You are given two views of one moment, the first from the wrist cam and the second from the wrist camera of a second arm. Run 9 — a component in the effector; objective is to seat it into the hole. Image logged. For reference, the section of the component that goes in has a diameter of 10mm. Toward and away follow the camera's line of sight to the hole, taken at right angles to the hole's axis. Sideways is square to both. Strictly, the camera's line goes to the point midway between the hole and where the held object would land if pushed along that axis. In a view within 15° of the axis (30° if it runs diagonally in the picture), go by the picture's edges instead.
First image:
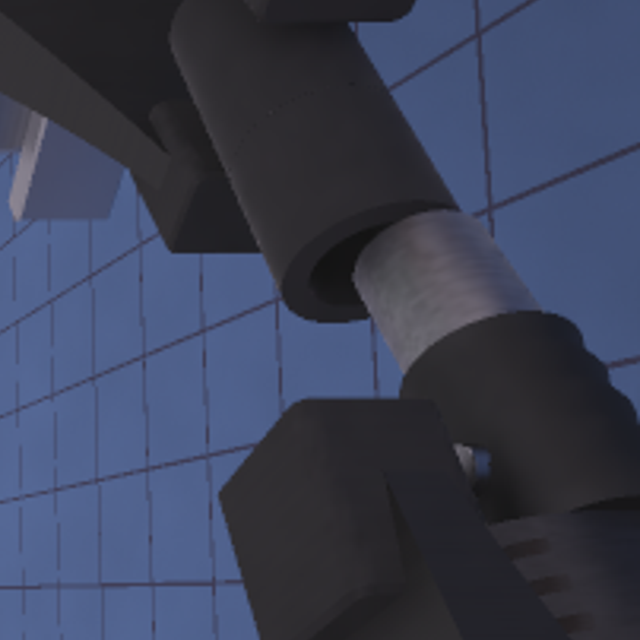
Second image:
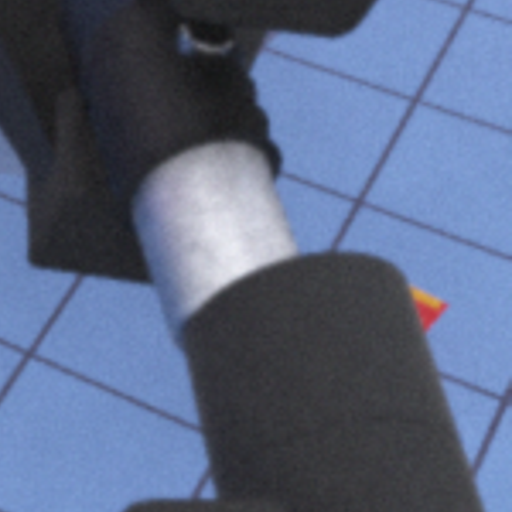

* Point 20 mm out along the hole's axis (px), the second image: (243, 142)
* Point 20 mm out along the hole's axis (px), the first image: (467, 447)
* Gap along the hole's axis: 1.4 mm
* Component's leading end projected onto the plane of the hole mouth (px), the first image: (411, 245)
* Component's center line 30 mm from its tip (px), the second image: (154, 57)
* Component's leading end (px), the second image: (242, 323)
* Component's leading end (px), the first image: (417, 256)
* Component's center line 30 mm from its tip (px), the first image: (587, 528)
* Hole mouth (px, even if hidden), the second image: (292, 320)
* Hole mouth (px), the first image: (373, 265)
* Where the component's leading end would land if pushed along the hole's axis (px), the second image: (245, 336)
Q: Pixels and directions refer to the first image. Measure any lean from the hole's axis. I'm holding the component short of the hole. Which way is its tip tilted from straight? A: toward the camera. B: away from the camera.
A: B
